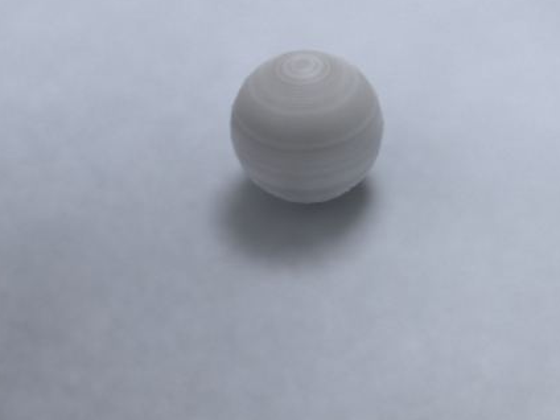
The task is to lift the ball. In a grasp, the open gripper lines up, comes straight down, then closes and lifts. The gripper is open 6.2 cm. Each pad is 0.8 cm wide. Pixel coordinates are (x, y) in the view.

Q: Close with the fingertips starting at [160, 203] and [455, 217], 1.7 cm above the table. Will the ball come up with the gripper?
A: No.
